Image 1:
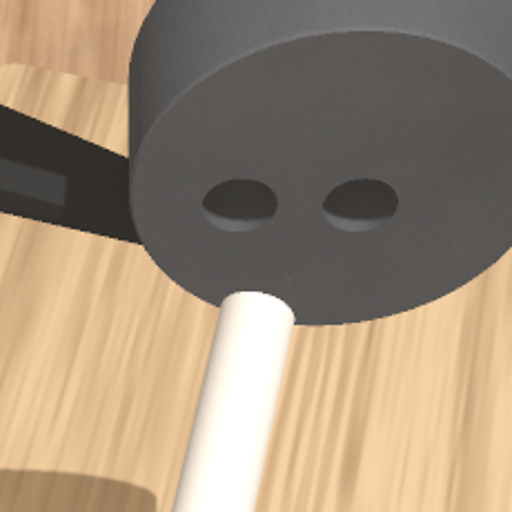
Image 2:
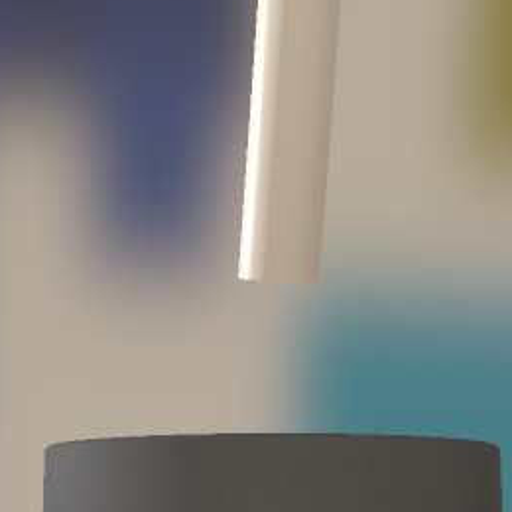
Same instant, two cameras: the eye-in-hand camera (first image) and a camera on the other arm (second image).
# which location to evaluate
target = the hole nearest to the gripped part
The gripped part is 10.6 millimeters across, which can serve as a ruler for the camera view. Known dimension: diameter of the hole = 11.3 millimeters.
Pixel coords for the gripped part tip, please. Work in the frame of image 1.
(257, 314)
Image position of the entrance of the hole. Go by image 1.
(239, 205)
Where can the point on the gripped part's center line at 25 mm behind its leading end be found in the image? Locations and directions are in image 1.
(222, 467)
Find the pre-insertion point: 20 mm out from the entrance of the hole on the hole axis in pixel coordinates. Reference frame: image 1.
(246, 312)
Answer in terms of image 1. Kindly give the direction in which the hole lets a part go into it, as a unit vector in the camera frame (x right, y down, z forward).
[-0.03, -0.87, 0.49]
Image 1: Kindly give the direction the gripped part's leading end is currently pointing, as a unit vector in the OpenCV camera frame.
[0.21, -0.89, 0.41]
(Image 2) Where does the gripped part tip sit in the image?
(279, 280)
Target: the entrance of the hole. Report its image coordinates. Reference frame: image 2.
(286, 442)
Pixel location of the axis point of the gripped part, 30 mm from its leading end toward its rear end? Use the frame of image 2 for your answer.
(296, 48)
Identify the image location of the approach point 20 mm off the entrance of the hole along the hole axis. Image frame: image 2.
(286, 286)
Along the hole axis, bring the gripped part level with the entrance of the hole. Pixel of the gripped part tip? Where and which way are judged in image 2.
(279, 443)
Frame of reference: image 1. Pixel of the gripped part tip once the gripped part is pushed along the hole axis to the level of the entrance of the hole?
(250, 201)
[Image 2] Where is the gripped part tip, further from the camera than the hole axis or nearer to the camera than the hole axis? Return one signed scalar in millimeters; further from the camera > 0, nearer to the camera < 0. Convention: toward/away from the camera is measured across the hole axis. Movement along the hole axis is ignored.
1.5
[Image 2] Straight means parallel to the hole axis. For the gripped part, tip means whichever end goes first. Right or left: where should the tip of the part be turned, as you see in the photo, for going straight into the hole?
right
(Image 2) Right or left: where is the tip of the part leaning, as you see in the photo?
left
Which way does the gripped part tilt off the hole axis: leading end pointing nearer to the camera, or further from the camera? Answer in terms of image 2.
further
